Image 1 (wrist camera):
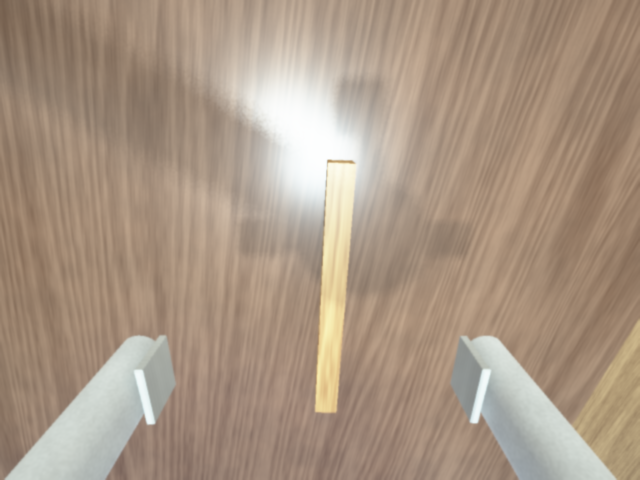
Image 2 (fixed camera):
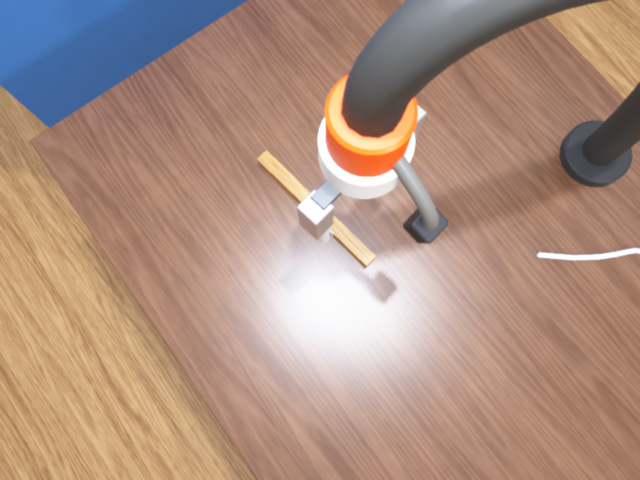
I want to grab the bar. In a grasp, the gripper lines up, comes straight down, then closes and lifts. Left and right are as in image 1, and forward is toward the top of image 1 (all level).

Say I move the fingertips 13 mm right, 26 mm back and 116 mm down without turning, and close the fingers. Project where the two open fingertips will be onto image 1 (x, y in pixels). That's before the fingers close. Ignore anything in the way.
(268, 273) and (399, 273)

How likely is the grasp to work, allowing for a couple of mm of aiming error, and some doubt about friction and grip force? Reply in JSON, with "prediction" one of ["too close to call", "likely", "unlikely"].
{"prediction": "too close to call"}

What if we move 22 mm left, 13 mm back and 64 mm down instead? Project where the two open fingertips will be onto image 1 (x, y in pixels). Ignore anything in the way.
(185, 294) and (360, 294)

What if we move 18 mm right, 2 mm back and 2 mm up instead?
(226, 371) and (511, 370)

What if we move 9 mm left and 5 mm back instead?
(148, 373) and (426, 372)

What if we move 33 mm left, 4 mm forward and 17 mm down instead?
(102, 320) and (351, 320)

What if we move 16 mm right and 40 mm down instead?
(246, 297) and (452, 297)

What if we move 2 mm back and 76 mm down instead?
(230, 267) and (397, 267)

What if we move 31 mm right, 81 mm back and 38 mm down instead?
(286, 430) and (459, 429)
